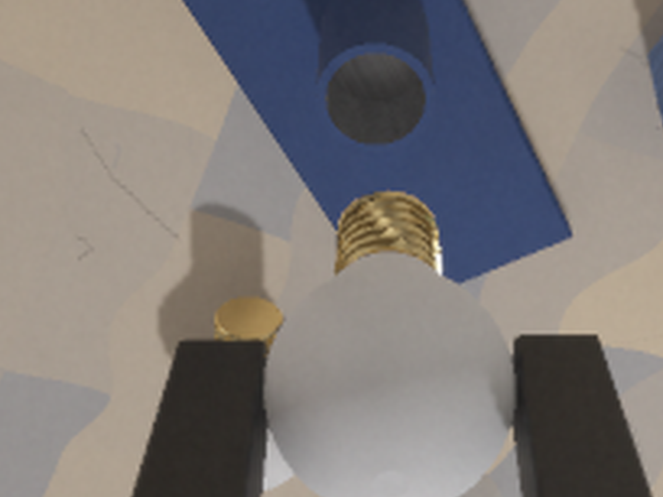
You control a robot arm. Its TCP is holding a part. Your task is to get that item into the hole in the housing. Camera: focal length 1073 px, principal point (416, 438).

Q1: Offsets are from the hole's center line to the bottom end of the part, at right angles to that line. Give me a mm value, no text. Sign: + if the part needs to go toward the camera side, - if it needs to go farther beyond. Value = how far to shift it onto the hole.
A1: 1

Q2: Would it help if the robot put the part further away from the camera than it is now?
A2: No

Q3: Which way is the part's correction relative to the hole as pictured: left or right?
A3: Left
